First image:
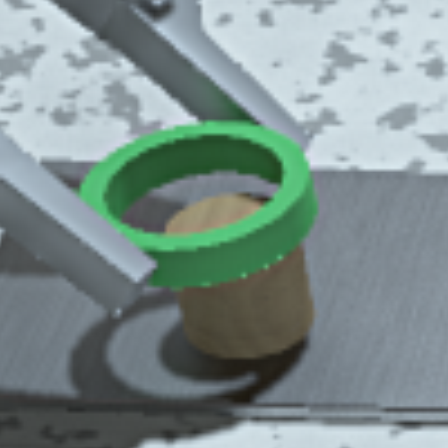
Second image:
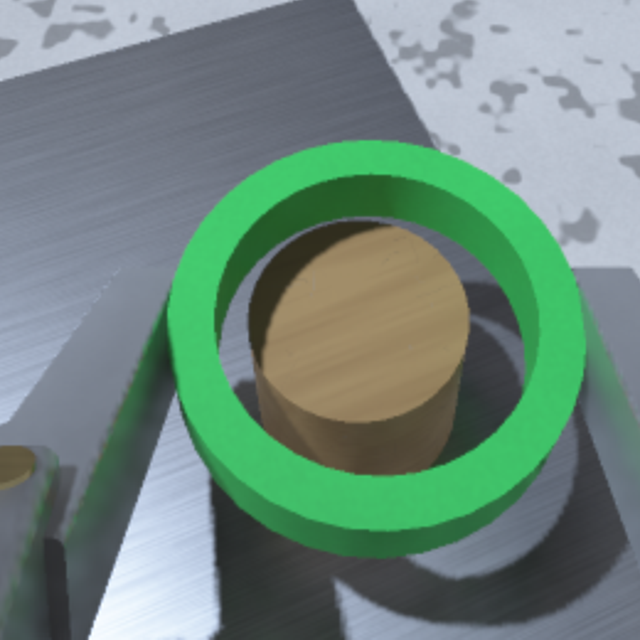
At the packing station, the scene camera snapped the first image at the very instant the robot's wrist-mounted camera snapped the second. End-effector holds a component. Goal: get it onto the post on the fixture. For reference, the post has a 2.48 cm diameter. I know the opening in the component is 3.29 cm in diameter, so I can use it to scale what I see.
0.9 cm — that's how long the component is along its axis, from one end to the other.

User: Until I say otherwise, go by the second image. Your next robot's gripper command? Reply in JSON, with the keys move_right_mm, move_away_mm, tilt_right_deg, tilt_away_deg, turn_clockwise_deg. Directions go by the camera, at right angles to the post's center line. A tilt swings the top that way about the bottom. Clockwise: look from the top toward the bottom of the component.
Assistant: {"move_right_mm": -1.7, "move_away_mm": 4.7, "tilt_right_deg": -2, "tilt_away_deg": 2, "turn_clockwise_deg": 0}
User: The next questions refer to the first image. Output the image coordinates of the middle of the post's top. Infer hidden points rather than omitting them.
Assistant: (231, 229)
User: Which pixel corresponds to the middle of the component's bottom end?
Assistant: (204, 222)
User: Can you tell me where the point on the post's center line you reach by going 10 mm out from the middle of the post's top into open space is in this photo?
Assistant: (223, 185)
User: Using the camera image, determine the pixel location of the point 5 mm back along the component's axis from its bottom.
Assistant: (198, 200)
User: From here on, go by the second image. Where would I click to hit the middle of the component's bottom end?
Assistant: (373, 347)
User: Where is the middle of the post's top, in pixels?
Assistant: (358, 313)
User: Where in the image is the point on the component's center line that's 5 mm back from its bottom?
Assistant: (375, 326)
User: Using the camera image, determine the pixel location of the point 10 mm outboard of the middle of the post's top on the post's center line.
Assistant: (358, 266)
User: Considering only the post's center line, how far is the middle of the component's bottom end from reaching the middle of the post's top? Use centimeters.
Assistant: 0.12 cm
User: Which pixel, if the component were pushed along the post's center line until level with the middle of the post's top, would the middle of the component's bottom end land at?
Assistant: (373, 353)
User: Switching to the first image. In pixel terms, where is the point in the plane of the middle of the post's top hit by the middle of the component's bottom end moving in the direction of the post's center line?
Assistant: (206, 227)
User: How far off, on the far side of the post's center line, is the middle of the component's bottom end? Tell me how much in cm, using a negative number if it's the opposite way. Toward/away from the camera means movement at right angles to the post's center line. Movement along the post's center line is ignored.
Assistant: 0.19
